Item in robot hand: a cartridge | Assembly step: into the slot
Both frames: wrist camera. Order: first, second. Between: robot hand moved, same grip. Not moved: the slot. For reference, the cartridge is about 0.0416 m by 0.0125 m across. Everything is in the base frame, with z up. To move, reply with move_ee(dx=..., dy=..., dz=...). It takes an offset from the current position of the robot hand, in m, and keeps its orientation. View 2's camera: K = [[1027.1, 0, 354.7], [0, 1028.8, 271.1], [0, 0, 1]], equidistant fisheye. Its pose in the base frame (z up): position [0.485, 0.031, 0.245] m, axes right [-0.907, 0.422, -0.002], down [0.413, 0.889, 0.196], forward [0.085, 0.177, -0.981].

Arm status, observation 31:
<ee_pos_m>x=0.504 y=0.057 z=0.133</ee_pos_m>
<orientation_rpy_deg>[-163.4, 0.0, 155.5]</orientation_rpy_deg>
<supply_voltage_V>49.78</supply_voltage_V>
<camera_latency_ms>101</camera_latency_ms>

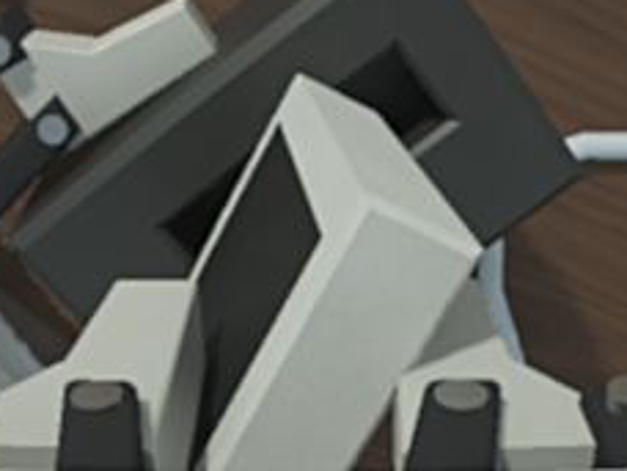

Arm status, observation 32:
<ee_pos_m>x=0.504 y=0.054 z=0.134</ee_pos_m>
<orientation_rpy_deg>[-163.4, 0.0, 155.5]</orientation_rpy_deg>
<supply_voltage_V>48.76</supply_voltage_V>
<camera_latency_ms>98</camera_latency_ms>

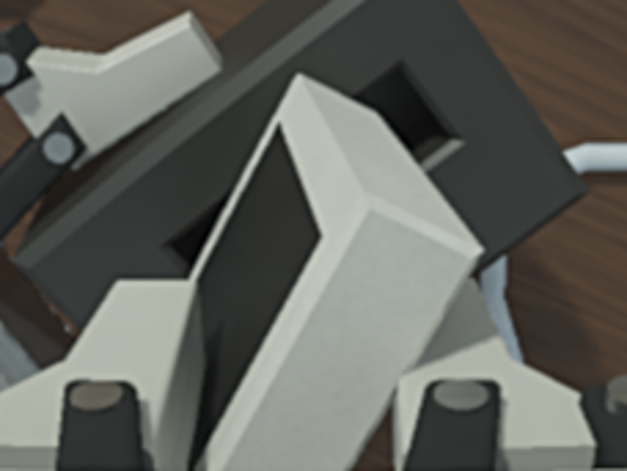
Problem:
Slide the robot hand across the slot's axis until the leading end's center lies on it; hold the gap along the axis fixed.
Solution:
move_ee(dx=-0.007, dy=0.000, dz=0.000)
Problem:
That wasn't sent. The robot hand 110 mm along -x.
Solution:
move_ee(dx=-0.110, dy=0.000, dz=0.000)
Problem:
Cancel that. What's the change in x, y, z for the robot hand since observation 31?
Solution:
x=0.000 y=-0.003 z=0.001
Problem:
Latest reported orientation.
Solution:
[-163.4, 0.0, 155.5]
